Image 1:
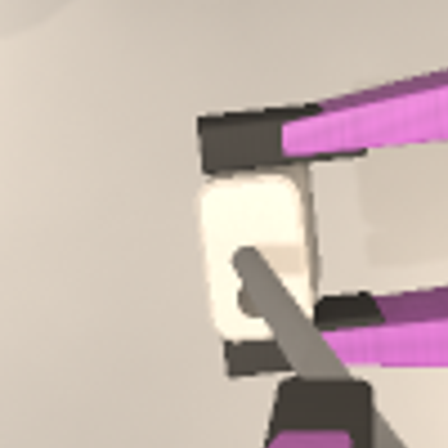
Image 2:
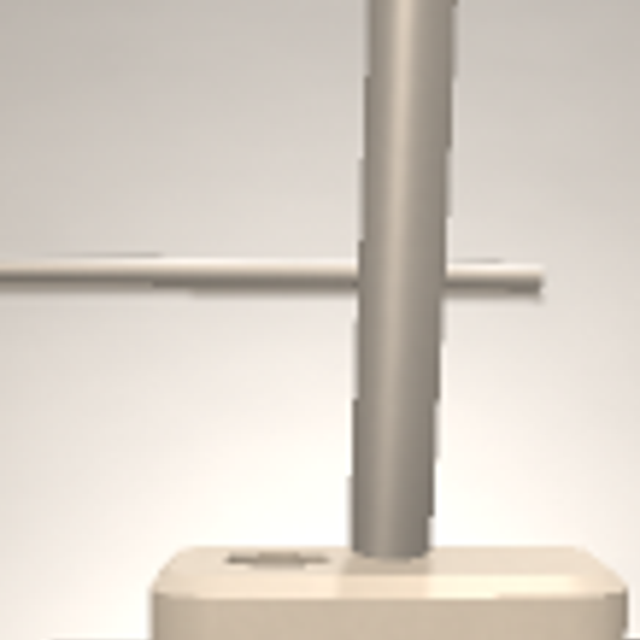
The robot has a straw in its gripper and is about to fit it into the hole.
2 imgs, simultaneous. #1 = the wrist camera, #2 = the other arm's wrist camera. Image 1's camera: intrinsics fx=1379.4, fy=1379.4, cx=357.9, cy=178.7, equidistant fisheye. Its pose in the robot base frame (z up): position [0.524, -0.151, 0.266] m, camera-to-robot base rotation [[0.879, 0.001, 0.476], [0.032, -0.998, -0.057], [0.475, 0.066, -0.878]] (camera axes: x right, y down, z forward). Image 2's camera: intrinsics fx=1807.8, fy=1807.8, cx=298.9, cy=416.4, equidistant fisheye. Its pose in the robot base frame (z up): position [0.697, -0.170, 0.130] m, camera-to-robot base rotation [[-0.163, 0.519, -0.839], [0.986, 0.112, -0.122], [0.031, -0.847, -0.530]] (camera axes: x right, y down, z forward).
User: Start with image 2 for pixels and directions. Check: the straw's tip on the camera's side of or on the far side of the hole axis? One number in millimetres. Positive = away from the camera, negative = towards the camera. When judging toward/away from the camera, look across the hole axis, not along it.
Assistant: +0.8

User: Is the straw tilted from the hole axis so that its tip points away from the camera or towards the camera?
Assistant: Away

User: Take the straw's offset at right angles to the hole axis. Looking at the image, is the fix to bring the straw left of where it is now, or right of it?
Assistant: The fix is to bring it left.
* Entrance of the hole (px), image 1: [256, 299]
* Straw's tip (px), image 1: [246, 260]
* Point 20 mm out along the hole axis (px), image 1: [244, 333]
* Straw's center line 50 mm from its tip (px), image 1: [292, 329]
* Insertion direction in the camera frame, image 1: [0.01, -0.16, 0.99]
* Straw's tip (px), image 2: [389, 546]
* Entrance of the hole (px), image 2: [277, 559]
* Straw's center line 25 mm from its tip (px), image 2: [408, 114]
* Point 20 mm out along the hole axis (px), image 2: [277, 212]
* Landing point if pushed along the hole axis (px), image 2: [389, 557]
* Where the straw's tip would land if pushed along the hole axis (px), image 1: [247, 259]
